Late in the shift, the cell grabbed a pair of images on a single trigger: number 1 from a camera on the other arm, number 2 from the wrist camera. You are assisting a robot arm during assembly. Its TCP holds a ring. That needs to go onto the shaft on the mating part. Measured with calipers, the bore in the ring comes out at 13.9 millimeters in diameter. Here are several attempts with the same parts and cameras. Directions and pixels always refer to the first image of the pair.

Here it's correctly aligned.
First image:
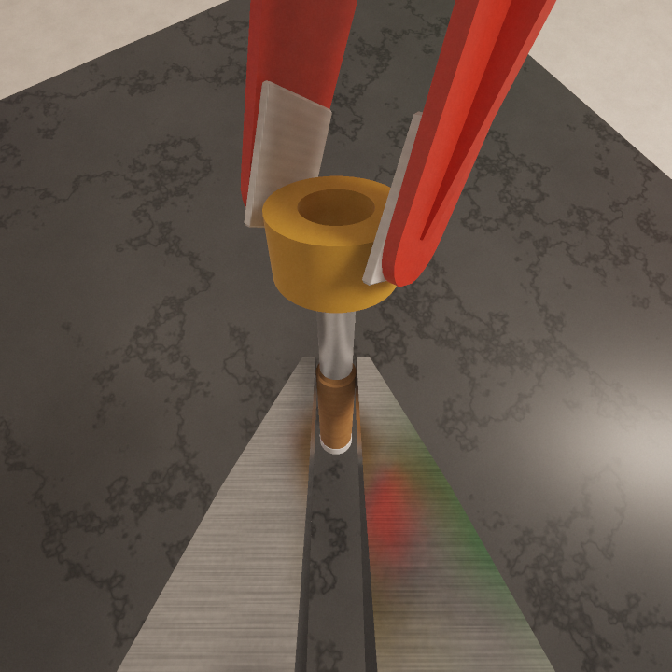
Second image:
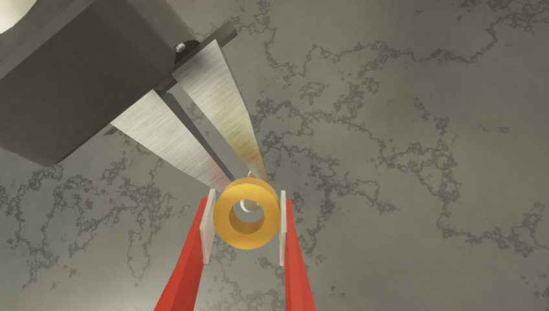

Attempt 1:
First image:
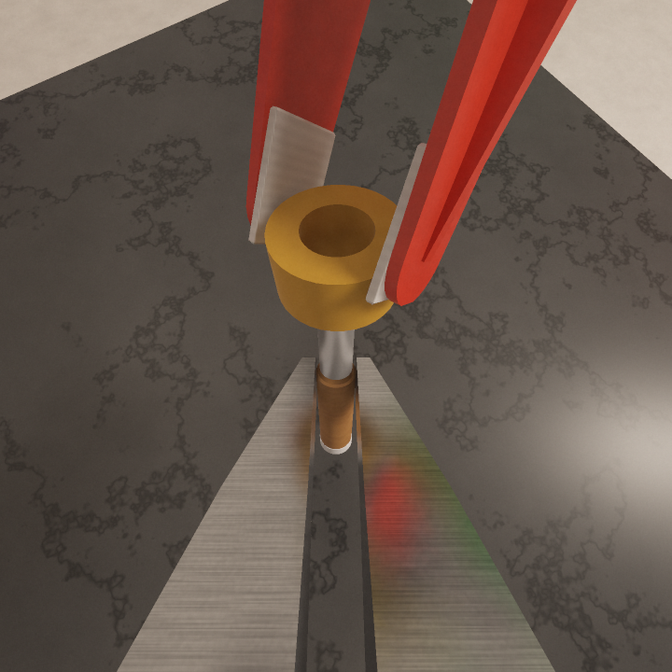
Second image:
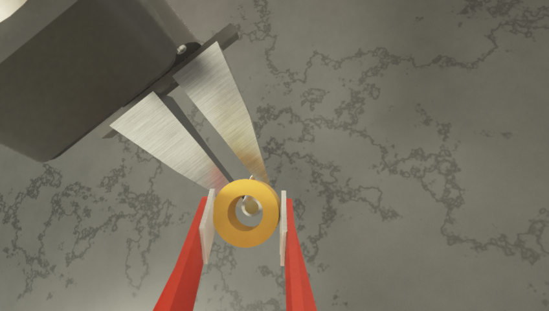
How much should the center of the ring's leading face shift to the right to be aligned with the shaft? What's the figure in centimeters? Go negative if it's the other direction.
0.0
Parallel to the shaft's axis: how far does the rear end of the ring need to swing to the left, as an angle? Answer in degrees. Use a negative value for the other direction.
-0.9
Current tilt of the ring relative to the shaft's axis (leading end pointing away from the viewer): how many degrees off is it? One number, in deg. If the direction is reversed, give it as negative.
11.2
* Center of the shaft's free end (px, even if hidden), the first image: (336, 291)

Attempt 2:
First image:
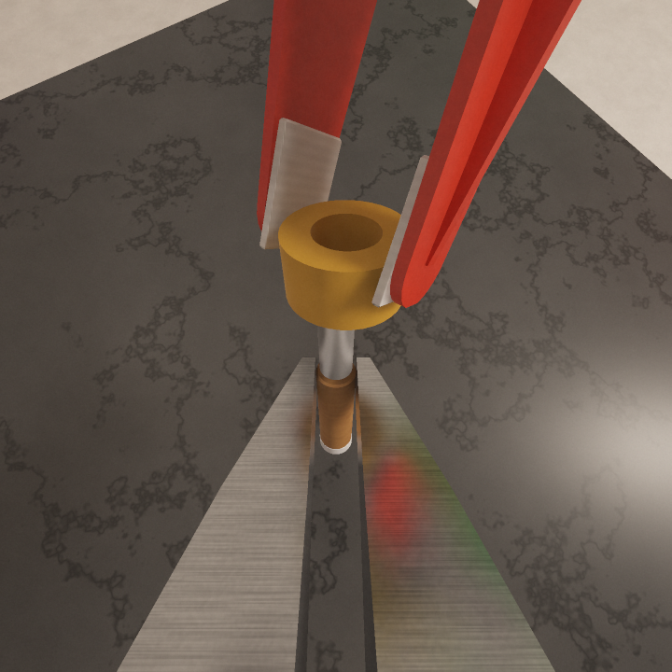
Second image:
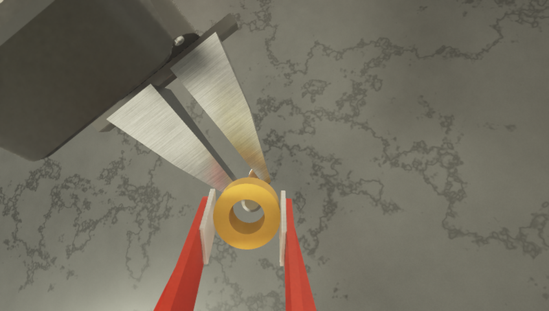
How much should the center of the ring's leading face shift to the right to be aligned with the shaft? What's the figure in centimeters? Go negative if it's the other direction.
-0.2
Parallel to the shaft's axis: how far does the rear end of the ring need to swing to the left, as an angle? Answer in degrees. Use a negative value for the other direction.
0.1
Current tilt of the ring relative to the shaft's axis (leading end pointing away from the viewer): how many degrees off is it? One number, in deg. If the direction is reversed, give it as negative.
-0.1
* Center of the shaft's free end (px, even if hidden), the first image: (336, 291)

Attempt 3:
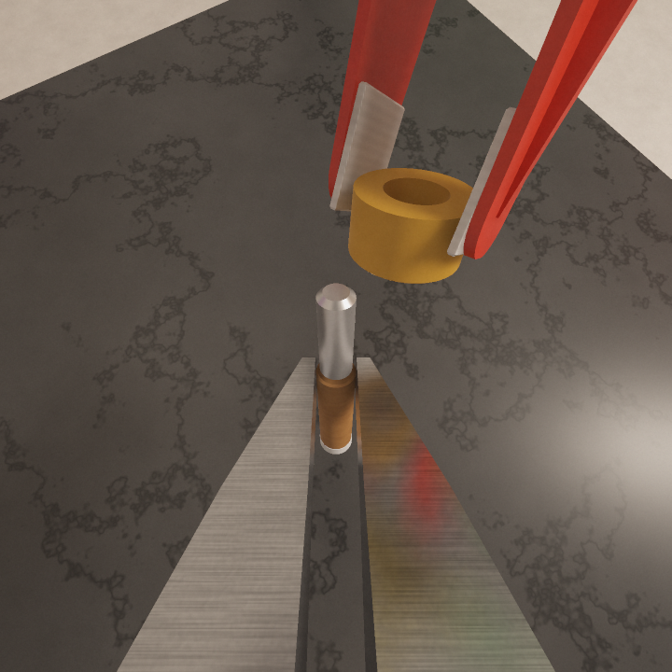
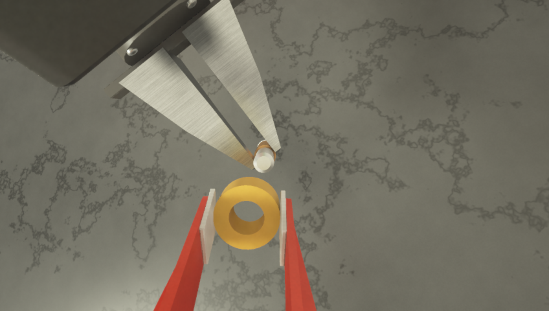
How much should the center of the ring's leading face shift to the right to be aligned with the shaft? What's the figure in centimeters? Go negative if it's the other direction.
-1.4
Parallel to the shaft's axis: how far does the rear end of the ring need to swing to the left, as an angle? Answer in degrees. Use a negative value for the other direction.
2.6
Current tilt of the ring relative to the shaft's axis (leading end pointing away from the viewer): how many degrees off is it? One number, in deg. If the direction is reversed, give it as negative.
-2.6
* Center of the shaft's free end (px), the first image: (336, 291)
